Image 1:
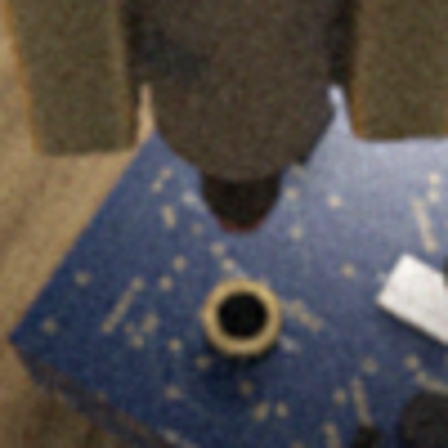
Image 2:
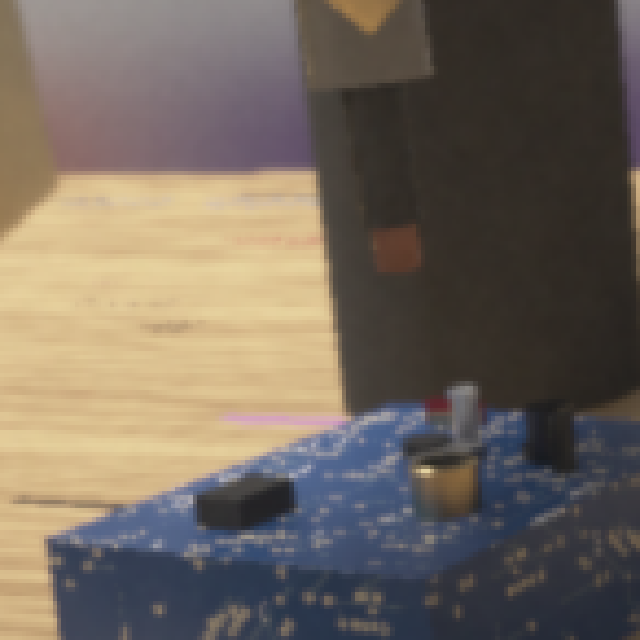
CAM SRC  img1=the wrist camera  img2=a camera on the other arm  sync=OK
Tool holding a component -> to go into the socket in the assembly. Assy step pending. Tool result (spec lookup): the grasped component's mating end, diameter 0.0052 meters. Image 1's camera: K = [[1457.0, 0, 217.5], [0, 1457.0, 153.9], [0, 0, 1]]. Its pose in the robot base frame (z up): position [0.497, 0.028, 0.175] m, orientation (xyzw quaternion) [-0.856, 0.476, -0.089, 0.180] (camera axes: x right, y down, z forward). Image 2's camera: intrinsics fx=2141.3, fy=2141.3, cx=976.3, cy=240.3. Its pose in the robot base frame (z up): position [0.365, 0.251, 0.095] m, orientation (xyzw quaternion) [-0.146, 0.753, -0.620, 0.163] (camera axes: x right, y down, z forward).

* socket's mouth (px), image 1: [242, 315]
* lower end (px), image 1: [241, 210]
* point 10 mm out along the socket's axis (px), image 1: [242, 285]
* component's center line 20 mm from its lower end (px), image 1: [239, 111]
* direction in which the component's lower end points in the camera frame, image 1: [0.02, 0.42, 0.91]
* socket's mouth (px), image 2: [443, 460]
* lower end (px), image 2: [399, 268]
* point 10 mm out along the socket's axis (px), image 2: [434, 381]
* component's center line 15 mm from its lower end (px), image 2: [380, 144]
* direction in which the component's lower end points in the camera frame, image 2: [0.10, 0.98, 0.18]
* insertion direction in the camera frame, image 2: [0.07, 0.98, 0.18]
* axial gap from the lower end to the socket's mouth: 24.2 mm
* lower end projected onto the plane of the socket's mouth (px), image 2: [421, 462]
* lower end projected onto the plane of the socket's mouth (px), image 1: [242, 292]
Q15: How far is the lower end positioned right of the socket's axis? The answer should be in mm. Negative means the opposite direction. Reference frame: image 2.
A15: -2.5
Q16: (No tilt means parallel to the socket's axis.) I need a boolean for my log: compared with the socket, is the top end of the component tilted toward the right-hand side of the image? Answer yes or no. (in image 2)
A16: no
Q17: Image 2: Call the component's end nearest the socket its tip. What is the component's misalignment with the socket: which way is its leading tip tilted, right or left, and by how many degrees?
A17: Right, 2 degrees
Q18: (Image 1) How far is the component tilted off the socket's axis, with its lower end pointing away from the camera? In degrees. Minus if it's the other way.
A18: -2
